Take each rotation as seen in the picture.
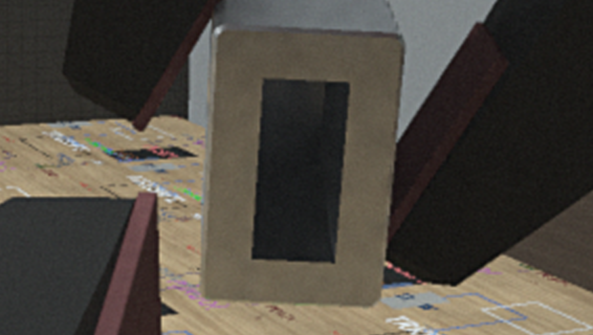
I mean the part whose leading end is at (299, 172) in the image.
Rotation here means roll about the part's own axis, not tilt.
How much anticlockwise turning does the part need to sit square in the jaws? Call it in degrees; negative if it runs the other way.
-27
